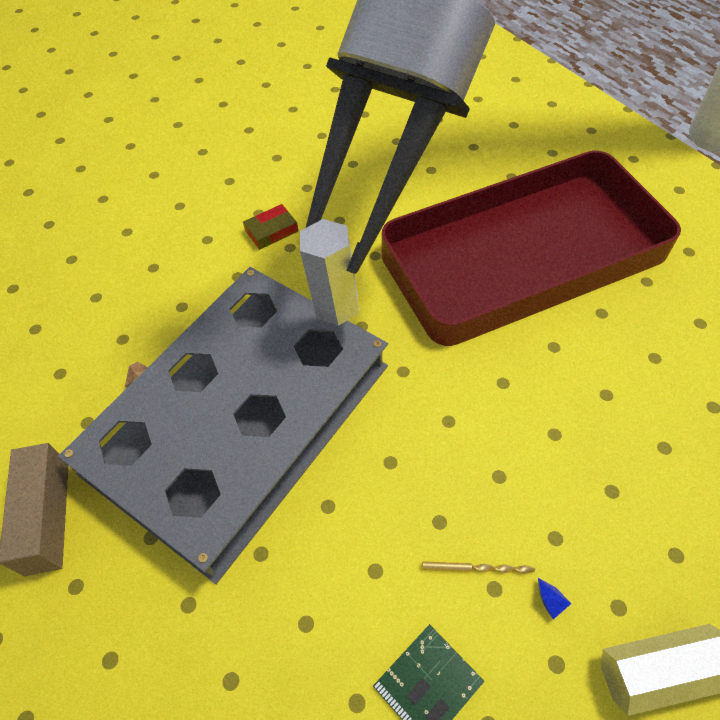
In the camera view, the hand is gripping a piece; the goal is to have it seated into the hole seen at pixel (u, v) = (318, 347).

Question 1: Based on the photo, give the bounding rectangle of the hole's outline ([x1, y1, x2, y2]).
[294, 329, 342, 366]
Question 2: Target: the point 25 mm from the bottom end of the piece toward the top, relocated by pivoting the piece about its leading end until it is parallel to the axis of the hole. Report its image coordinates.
(334, 282)
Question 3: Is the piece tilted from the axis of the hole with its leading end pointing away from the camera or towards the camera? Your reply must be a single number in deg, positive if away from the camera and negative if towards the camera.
-3.0
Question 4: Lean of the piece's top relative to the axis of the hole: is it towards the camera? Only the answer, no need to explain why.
no
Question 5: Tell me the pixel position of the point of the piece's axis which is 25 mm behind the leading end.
(332, 281)
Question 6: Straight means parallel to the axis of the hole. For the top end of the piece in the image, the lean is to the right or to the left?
left
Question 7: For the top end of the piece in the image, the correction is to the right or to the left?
right
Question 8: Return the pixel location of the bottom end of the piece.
(337, 306)
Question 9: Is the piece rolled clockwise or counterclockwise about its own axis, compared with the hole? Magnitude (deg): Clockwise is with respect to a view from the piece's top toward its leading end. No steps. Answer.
21.3° clockwise
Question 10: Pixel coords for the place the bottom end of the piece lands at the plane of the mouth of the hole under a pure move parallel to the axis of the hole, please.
(339, 329)
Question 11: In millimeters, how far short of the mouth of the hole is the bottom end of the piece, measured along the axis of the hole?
27.2 mm
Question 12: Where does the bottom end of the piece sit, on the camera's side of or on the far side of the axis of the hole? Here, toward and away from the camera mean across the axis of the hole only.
far side
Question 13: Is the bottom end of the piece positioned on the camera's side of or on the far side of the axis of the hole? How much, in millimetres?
12.6 mm to the far side
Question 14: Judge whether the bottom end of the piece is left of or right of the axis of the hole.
right
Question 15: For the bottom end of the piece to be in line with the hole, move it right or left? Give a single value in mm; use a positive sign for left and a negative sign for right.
16.5
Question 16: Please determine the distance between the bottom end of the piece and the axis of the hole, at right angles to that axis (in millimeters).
20.8
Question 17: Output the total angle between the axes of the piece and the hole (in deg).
4.6
